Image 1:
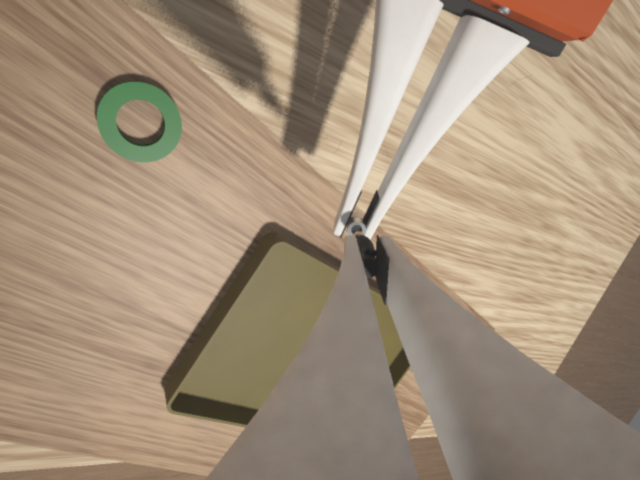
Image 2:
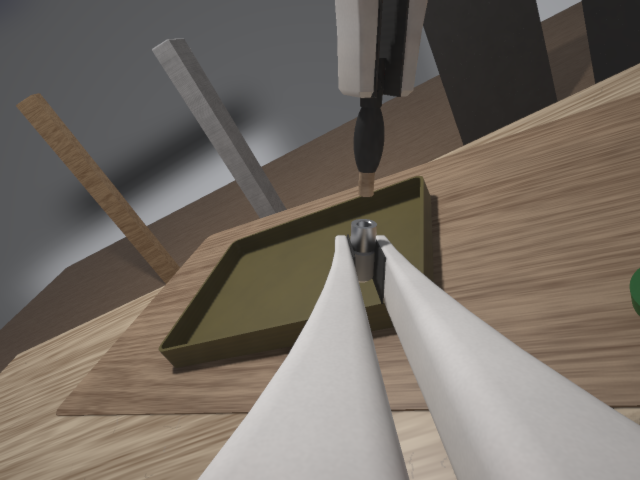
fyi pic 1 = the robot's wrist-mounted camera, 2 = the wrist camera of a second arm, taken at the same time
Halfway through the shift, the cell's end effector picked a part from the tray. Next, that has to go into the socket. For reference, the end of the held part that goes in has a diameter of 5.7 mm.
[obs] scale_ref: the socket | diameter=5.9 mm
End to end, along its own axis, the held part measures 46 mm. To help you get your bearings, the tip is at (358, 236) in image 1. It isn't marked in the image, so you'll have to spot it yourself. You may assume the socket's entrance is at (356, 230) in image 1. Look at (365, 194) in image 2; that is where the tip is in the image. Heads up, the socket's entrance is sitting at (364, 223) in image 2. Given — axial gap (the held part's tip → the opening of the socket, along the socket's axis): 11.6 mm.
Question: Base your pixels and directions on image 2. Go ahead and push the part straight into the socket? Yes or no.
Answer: Yes. It's lined up and straight, so slide it straight in.
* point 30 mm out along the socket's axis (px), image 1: (362, 247)
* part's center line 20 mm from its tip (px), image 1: (362, 248)
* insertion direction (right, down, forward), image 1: [0.02, -0.29, 0.96]
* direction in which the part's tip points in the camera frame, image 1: [0.02, -0.29, 0.96]
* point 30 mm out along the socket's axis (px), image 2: (368, 144)
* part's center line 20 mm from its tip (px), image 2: (368, 139)
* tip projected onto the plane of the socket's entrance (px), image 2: (364, 223)
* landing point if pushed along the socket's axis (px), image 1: (356, 230)
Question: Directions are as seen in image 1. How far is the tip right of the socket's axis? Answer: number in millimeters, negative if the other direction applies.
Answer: 0.0
